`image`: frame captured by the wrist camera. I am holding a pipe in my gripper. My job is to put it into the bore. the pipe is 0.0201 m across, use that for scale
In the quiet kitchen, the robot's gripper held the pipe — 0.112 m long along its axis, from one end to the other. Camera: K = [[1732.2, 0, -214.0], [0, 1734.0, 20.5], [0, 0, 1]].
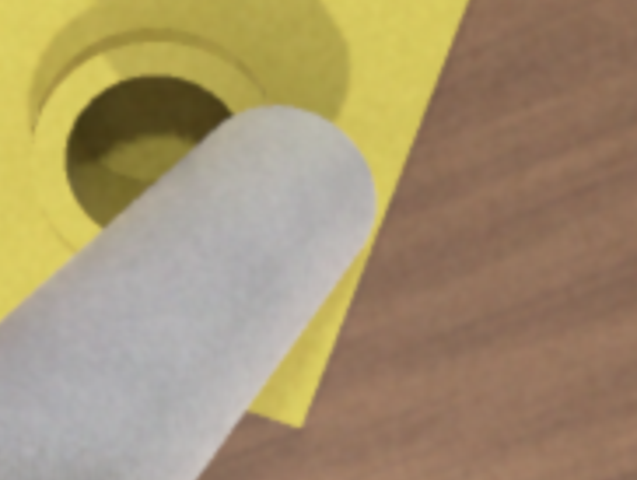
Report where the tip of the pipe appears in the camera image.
(282, 193)
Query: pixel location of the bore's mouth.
(155, 161)
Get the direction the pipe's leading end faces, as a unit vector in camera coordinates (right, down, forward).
[0.51, -0.22, 0.83]
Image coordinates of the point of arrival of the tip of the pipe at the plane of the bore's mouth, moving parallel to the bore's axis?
(278, 176)
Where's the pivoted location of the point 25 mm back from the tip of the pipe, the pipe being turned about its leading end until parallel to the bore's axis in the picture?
(306, 280)
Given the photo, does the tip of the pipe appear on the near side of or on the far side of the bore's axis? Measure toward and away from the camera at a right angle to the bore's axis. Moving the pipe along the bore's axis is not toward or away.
far side
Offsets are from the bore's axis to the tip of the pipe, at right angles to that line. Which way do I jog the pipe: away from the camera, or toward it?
toward
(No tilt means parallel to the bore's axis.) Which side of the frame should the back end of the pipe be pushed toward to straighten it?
Right
